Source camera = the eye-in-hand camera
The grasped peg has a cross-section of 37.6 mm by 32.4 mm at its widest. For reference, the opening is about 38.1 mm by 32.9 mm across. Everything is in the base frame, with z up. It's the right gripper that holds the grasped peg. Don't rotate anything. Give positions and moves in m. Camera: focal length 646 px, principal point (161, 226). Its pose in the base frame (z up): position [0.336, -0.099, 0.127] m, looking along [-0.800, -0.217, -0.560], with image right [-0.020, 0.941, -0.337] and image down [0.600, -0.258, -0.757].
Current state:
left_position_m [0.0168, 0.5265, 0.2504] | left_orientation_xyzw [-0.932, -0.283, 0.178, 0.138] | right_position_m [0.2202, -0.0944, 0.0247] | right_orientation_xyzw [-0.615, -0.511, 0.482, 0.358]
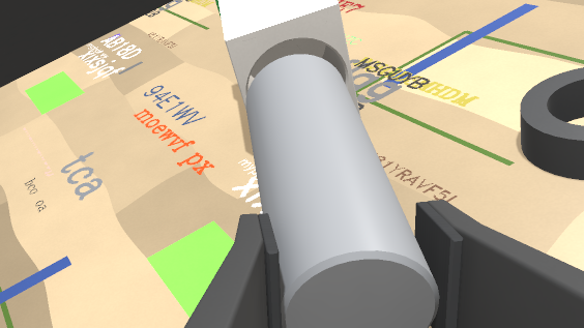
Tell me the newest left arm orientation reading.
[-0.932, -0.283, 0.178, 0.138]

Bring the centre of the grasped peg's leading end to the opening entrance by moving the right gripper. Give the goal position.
[0.2120, -0.0925, 0.0248]

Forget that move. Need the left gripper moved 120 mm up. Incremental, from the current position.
[0.0000, 0.0000, 0.1200]
